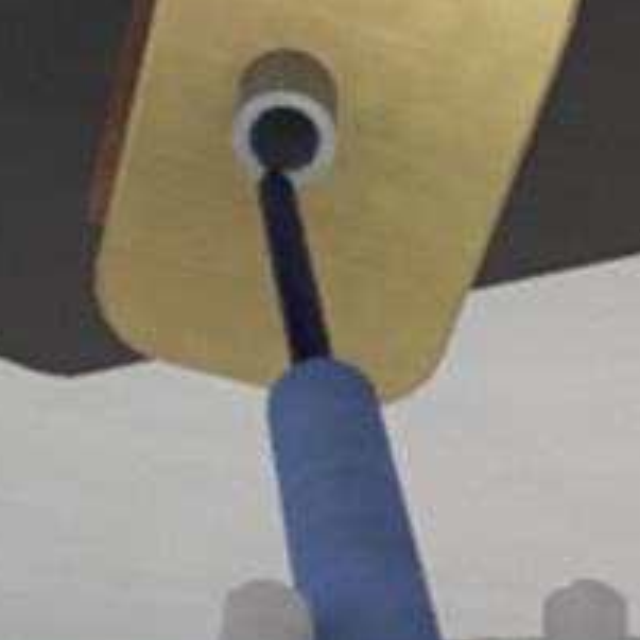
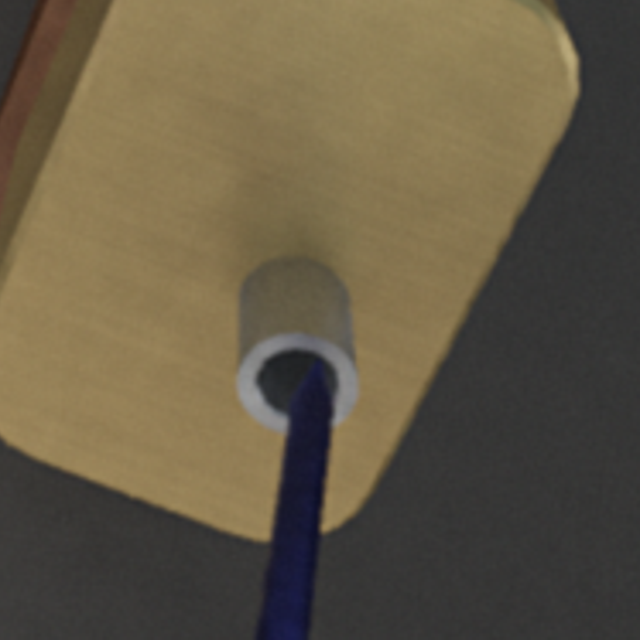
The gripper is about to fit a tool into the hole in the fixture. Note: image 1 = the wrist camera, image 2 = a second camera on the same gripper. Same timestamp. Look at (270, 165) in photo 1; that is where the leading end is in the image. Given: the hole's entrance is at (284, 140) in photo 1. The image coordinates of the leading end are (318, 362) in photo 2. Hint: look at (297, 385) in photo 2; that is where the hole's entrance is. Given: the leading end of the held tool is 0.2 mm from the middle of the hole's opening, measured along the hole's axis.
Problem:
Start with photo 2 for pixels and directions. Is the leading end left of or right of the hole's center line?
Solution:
Right
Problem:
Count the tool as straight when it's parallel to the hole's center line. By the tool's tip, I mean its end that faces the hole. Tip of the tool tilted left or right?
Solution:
Right
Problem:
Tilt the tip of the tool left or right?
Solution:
Left
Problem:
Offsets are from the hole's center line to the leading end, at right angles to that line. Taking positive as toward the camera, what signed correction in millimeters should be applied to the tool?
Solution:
-2 mm
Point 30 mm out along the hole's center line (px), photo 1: (272, 311)
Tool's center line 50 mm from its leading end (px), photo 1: (339, 485)
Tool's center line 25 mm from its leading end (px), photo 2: (283, 623)
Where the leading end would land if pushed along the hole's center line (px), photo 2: (318, 361)
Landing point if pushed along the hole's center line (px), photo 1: (270, 164)
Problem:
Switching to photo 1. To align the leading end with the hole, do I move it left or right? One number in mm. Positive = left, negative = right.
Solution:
-1
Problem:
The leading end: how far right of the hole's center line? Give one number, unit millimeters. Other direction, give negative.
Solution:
-1
